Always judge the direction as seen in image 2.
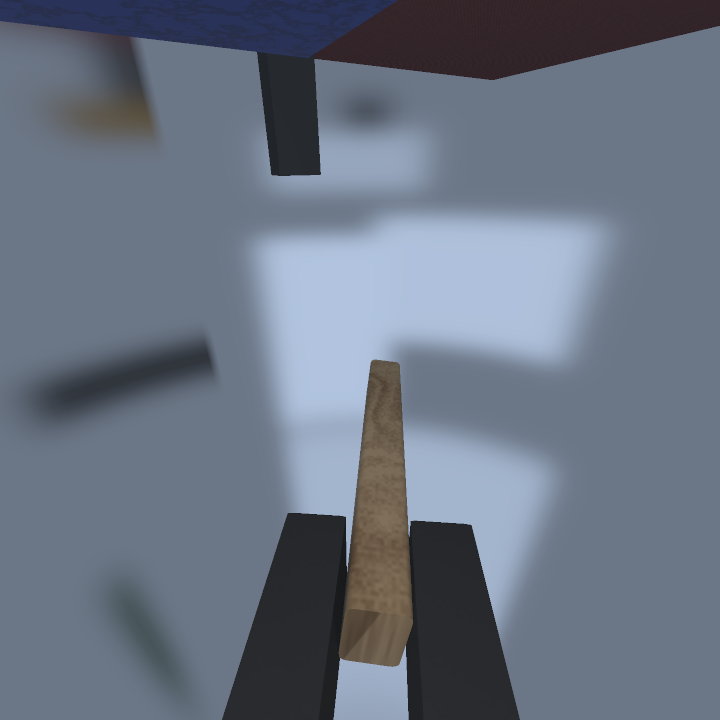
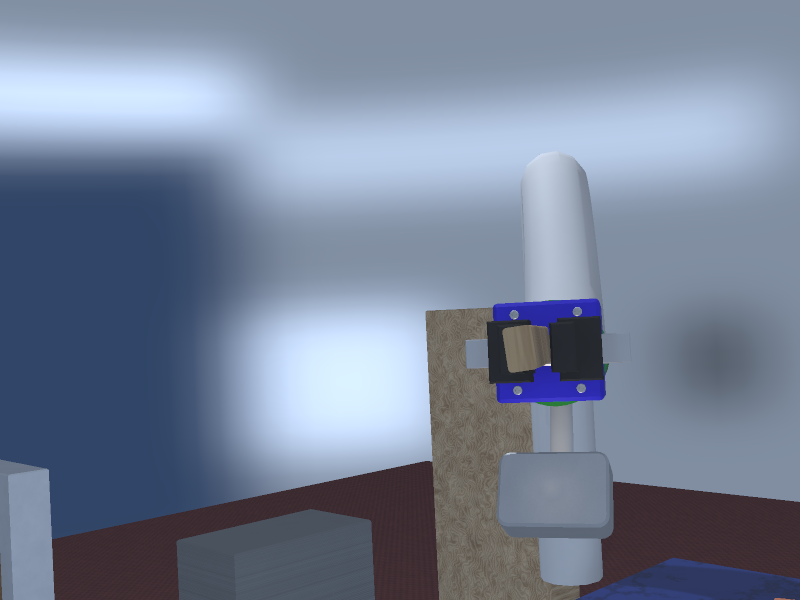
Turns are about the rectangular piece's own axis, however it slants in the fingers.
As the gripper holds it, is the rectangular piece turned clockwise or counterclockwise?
Counterclockwise

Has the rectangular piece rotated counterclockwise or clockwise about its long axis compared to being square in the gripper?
Counterclockwise

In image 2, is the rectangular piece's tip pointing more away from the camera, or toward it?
Toward
